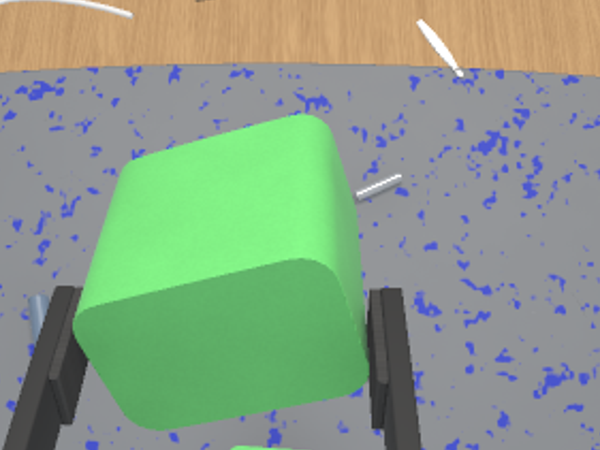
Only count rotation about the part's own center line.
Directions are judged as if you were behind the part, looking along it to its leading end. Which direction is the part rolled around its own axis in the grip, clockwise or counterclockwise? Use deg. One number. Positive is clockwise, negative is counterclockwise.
-17
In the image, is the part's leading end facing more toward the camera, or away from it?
away
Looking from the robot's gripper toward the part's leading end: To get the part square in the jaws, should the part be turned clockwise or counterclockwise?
clockwise
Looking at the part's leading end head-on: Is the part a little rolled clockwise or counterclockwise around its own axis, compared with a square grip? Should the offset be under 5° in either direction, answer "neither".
clockwise
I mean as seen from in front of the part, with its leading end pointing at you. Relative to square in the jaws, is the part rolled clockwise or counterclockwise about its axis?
clockwise
